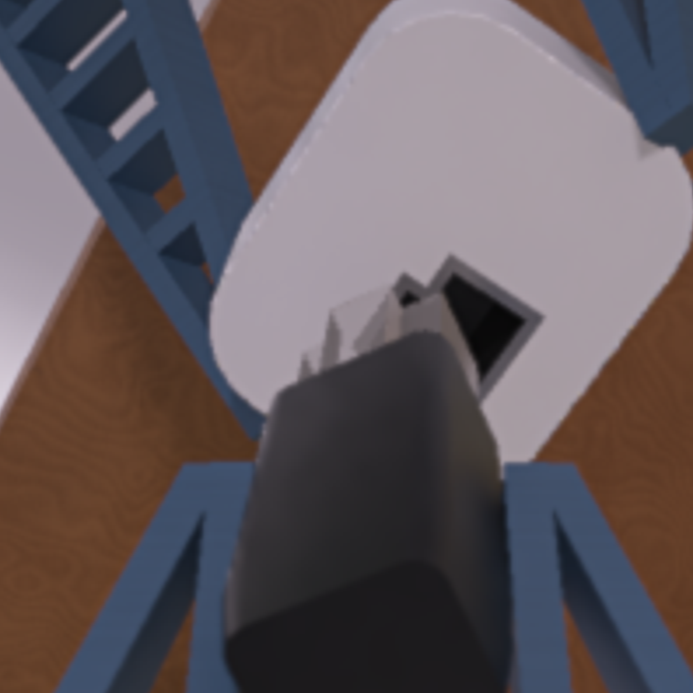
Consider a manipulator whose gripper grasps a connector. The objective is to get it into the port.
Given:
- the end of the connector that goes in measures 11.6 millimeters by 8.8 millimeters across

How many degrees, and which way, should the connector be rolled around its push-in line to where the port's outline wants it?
32° counterclockwise.

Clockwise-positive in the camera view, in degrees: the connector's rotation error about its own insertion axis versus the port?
32°

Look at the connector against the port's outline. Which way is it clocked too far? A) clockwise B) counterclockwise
A

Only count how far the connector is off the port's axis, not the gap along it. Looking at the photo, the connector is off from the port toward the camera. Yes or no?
Yes

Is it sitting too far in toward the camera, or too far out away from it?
Too far in toward the camera

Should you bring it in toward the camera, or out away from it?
Out away from it

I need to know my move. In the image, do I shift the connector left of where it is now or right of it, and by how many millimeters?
Right of it, 4 mm
